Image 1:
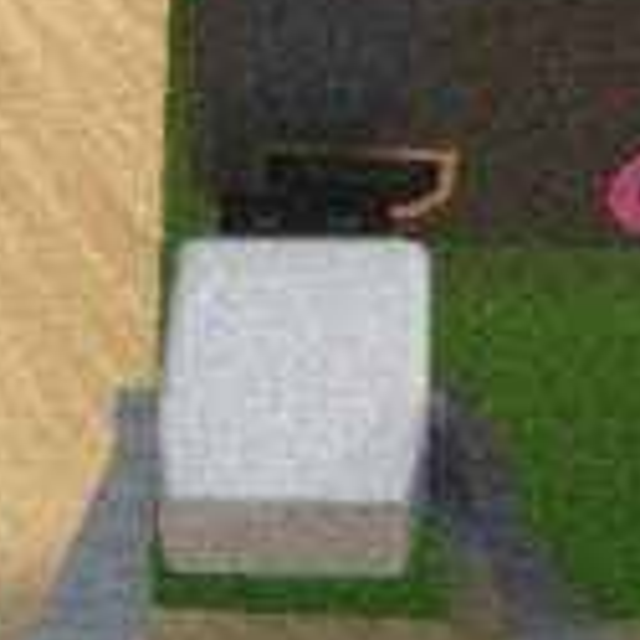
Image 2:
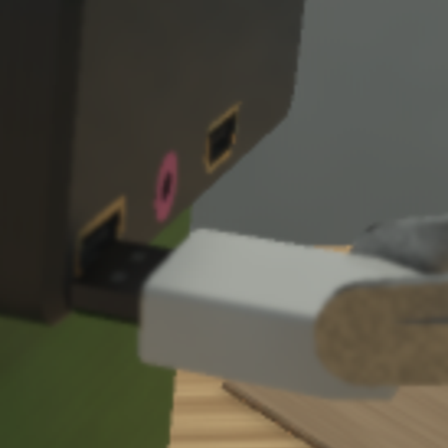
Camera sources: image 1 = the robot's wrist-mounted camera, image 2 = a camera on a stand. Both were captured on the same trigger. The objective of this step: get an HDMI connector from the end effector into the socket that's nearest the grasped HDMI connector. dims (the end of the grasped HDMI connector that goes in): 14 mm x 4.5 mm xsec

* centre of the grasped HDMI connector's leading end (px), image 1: [307, 211]
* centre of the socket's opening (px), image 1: [351, 181]
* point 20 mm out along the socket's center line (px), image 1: [355, 348]
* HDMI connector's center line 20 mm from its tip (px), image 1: [296, 378]
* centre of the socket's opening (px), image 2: [99, 243]
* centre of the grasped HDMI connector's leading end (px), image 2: [91, 278]
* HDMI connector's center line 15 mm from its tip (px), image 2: [220, 302]
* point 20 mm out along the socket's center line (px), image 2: [273, 273]
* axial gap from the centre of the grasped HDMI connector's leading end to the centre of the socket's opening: 0.4 mm
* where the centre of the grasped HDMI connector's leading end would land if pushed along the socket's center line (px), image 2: [87, 278]
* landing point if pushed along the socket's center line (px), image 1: [307, 208]
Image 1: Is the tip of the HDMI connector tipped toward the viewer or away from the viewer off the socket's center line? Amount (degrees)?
1° away
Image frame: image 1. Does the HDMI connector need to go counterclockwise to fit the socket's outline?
No
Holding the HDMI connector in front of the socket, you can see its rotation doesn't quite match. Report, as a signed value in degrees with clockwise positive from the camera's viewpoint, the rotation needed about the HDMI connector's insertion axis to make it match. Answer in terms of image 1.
+5 degrees
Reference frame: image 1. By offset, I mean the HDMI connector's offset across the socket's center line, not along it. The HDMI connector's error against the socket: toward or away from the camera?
Away
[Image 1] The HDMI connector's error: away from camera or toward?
Away from the camera.
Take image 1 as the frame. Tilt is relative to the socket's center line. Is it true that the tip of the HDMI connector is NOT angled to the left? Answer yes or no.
yes
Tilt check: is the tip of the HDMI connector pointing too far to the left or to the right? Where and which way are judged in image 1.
right
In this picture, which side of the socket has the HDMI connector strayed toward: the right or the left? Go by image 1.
It has strayed toward the left.
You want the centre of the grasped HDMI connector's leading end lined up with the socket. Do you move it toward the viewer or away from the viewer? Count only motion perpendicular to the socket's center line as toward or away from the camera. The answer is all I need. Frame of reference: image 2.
away
